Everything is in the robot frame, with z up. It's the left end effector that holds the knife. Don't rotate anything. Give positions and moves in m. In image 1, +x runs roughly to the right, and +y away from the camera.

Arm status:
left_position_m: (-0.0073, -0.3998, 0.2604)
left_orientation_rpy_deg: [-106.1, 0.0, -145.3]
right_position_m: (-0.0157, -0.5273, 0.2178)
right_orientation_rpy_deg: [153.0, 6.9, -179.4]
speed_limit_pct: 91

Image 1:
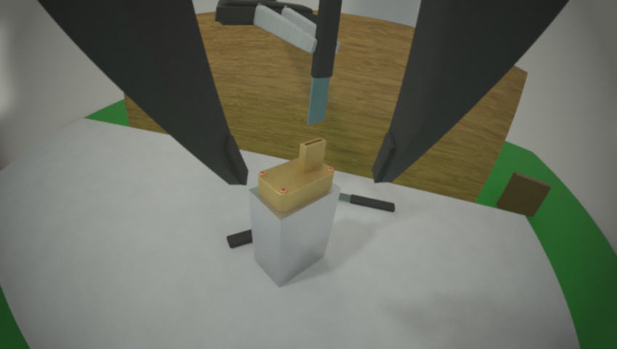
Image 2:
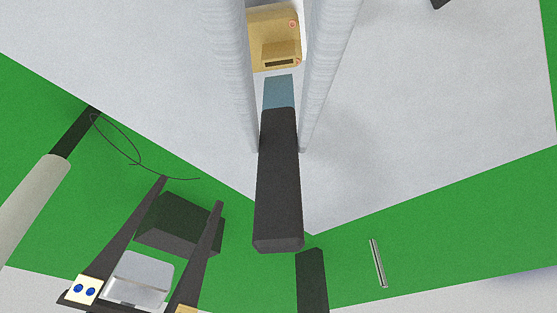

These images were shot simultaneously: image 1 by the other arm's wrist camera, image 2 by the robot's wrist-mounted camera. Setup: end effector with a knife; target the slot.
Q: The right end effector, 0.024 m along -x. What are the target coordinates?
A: (-0.0397, -0.5273, 0.2178)
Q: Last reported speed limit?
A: 91%
